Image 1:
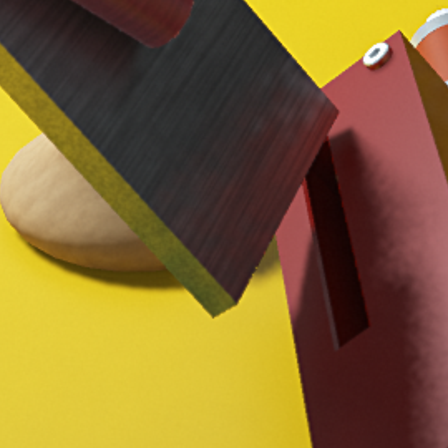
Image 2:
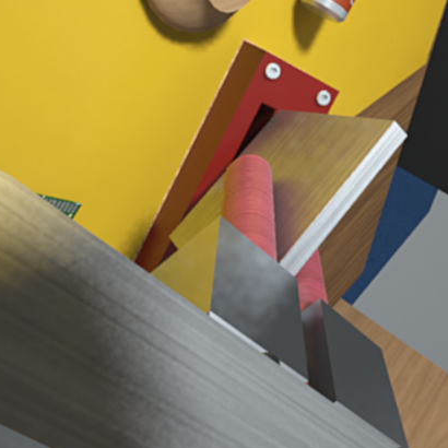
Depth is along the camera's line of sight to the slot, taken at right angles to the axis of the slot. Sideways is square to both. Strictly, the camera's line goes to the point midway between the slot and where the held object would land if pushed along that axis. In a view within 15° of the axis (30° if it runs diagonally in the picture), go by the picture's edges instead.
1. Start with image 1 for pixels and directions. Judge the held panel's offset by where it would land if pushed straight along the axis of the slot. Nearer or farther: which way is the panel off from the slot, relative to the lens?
Farther
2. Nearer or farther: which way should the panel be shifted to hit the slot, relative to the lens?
Nearer
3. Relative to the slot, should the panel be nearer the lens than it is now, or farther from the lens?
Nearer
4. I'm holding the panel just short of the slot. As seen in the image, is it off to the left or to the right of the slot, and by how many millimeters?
To the left, 3 mm
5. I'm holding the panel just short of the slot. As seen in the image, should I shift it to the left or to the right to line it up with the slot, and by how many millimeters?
To the right, 3 mm
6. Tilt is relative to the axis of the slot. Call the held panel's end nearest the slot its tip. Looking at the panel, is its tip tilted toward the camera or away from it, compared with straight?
toward
